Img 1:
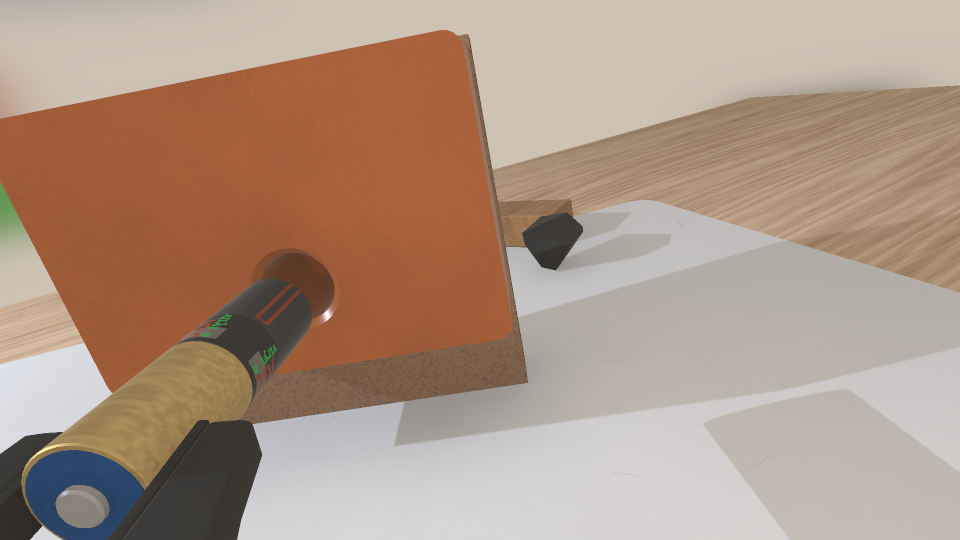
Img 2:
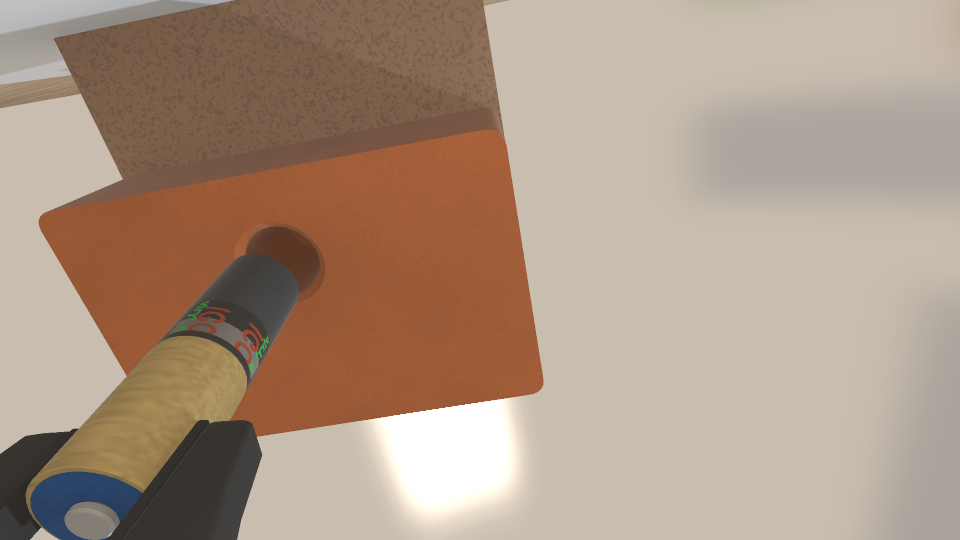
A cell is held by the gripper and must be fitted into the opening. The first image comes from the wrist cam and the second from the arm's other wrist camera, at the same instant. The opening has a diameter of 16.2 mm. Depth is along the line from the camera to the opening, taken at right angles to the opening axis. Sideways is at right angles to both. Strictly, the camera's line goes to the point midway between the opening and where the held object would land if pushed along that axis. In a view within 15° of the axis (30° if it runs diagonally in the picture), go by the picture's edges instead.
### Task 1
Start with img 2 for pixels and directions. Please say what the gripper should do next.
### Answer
It's lined up and straight, so guide it straight in.
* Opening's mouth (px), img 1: [295, 289]
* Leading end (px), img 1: [276, 311]
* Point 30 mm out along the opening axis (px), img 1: [231, 363]
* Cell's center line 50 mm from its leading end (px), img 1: [87, 501]
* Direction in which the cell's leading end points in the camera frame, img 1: [0.02, -0.32, 0.95]
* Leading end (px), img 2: [262, 286]
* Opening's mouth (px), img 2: [279, 264]
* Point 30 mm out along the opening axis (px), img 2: [215, 343]
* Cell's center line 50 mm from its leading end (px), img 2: [96, 515]
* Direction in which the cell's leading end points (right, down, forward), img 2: [-0.03, -0.46, 0.89]
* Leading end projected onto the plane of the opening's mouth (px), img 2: [280, 263]
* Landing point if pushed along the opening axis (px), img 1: [295, 290]
